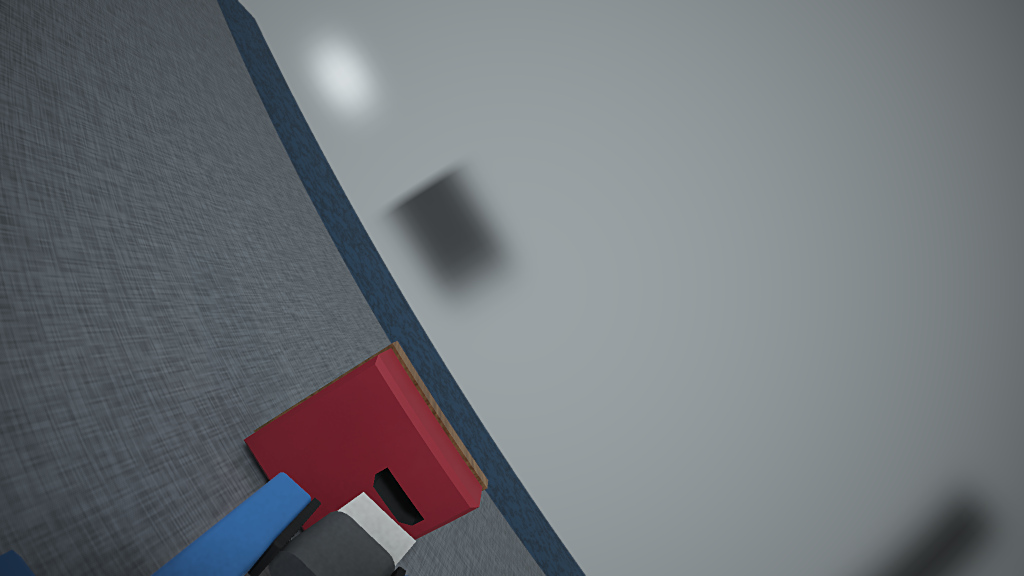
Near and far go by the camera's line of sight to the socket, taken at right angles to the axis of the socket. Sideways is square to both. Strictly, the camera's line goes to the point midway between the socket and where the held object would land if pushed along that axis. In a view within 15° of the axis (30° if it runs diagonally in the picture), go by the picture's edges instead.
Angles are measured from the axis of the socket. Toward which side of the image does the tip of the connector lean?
Right
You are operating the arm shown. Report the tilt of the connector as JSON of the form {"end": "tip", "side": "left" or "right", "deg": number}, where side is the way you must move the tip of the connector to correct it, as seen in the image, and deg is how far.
{"end": "tip", "side": "left", "deg": 10}
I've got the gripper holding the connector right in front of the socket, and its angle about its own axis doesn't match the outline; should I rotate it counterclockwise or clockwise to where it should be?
Rotate it 17° clockwise.
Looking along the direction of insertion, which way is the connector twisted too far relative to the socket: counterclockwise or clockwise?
counterclockwise
